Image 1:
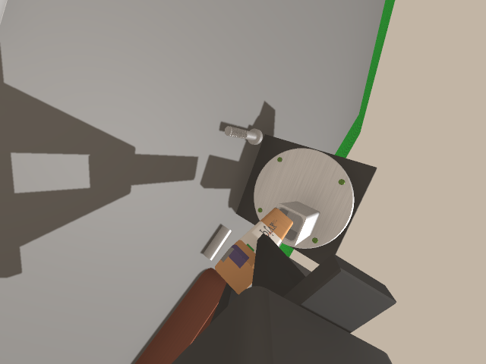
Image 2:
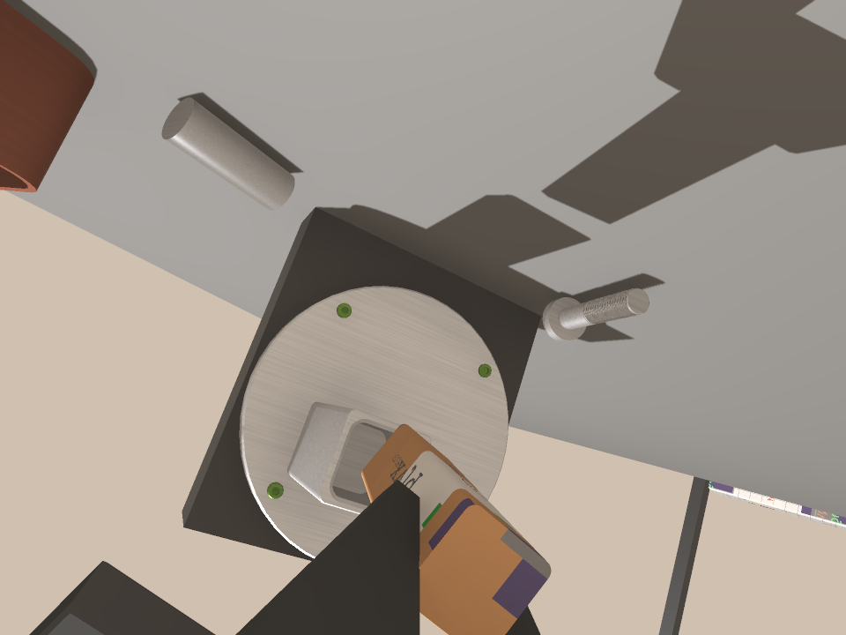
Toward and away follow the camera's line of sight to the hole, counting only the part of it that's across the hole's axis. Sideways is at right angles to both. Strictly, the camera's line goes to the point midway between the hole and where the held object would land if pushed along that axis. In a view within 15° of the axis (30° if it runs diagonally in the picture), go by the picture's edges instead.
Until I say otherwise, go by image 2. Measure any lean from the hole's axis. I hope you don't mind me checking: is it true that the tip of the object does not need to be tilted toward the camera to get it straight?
No
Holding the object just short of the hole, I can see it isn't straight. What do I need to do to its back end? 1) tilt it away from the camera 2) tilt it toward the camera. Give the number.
1
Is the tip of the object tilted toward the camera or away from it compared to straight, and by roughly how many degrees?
Away from the camera, 9°
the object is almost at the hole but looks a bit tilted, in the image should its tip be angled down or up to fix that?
its tip should be angled down.
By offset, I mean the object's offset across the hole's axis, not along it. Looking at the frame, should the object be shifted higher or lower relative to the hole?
Lower
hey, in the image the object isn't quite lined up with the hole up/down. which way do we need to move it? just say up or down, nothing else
down
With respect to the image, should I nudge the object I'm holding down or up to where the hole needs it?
down
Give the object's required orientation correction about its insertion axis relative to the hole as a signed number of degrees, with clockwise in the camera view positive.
-19°
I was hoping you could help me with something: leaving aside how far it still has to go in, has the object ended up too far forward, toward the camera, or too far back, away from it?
back
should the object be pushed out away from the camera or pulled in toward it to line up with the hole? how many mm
pulled in toward the camera, 2.6 mm
